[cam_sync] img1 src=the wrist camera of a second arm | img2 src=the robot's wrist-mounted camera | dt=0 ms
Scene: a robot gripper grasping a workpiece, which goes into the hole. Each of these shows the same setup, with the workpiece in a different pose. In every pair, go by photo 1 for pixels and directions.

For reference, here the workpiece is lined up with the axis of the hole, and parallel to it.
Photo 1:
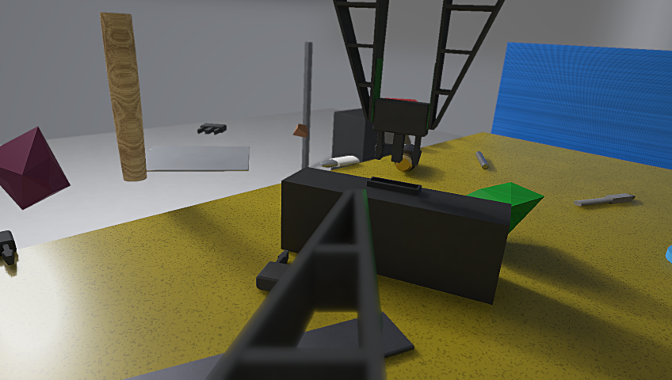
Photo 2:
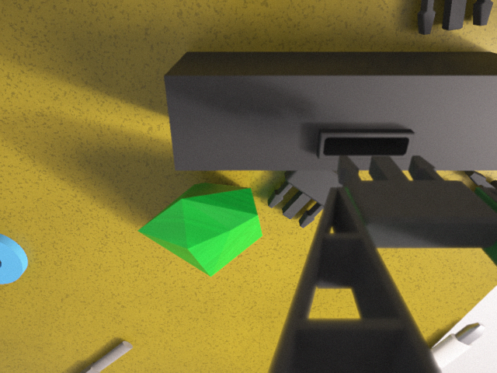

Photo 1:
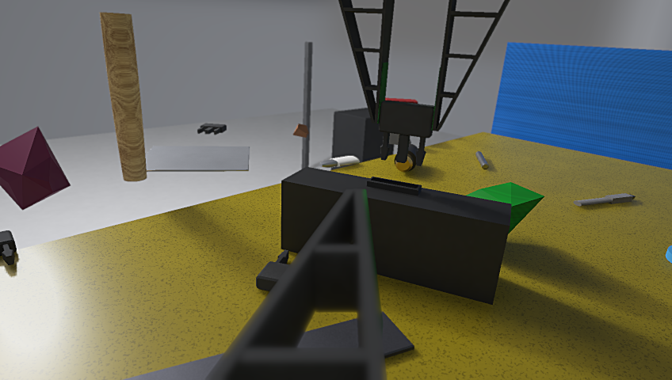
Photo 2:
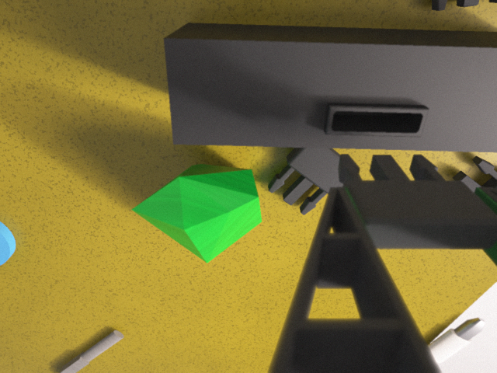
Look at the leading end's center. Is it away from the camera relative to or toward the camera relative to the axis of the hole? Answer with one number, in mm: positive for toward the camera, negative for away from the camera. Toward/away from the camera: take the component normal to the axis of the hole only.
-9
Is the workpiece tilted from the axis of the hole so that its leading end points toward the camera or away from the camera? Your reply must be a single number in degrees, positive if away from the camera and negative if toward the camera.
-1
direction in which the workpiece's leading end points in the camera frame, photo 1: [-0.07, 0.94, 0.33]
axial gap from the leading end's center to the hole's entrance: 11 mm

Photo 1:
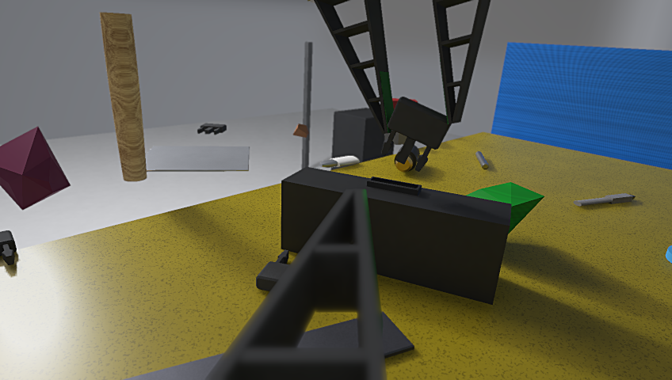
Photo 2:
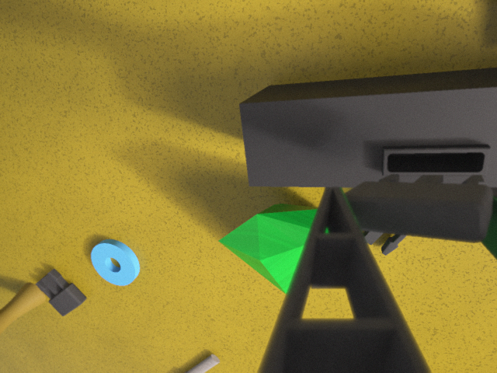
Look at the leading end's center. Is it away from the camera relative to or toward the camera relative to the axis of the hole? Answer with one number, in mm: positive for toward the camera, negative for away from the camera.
-1
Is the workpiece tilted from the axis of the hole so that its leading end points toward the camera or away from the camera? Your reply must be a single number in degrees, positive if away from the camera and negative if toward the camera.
14
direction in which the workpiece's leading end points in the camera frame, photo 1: [-0.30, 0.76, 0.57]
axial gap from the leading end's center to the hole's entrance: 14 mm

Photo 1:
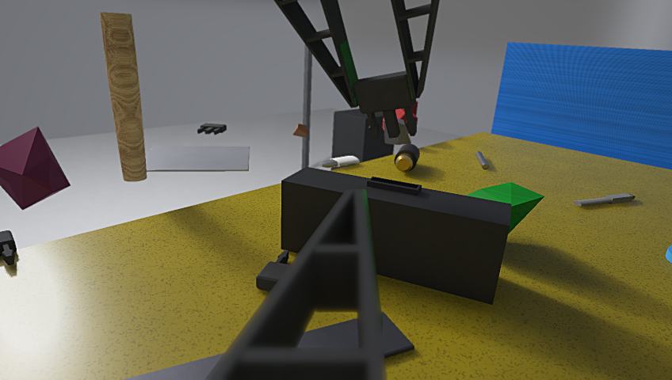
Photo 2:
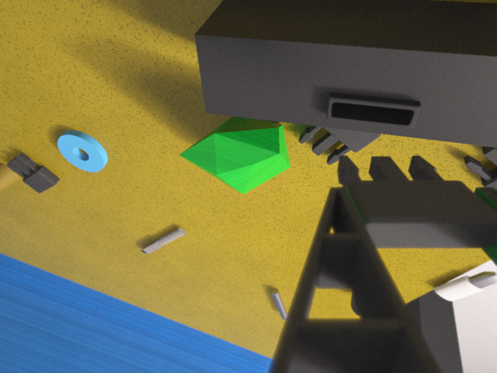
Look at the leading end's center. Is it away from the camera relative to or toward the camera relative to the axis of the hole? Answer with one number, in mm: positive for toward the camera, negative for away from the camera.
1
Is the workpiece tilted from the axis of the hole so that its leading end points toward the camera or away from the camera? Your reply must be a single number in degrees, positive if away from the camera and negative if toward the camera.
13
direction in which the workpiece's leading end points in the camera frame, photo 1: [0.29, 0.83, 0.48]
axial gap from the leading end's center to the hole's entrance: 29 mm

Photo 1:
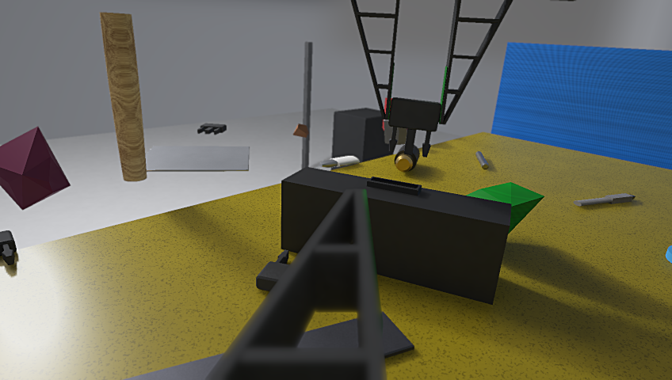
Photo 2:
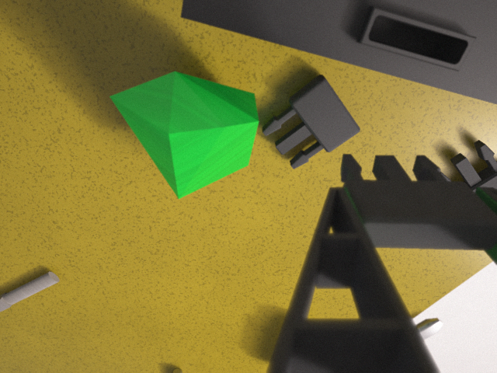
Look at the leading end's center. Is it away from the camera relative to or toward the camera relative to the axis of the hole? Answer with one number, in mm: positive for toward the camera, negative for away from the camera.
-34
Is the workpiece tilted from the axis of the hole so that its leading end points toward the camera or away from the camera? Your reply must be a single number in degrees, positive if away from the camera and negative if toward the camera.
-2
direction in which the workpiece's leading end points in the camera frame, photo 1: [-0.10, 0.94, 0.33]
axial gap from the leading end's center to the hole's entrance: 10 mm
